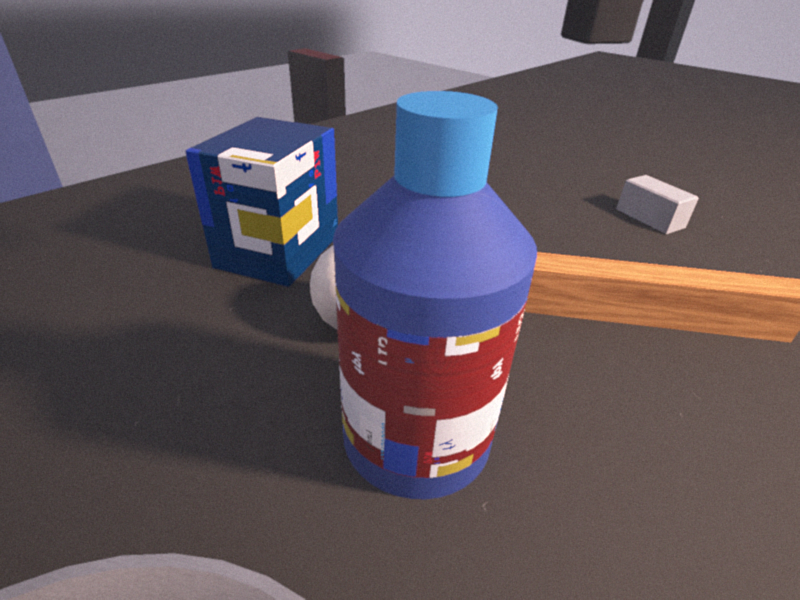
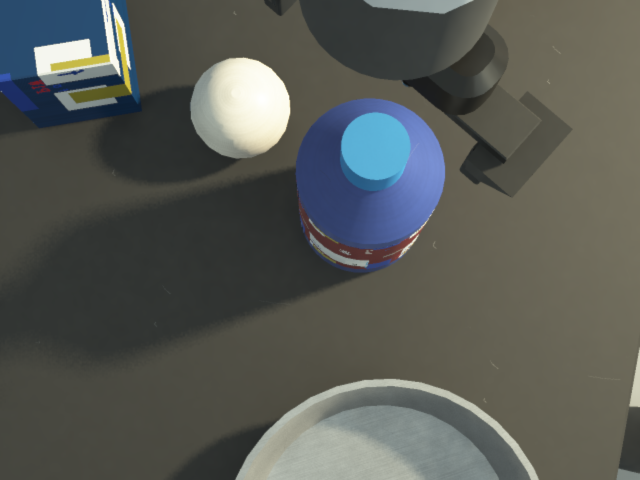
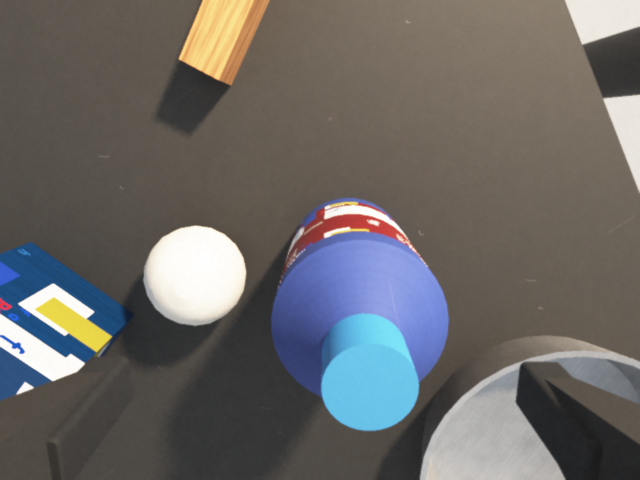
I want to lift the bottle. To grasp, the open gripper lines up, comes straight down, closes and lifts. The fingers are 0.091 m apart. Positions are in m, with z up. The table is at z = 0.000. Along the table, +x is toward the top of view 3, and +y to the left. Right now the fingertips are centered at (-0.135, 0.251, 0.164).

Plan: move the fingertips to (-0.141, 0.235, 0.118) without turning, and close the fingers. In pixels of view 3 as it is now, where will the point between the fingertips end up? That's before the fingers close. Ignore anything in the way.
(370, 324)

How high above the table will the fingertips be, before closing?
0.118 m

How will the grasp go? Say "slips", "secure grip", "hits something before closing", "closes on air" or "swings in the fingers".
secure grip

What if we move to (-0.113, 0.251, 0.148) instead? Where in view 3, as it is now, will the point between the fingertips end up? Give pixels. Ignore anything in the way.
(324, 271)

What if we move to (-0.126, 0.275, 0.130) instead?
(245, 294)
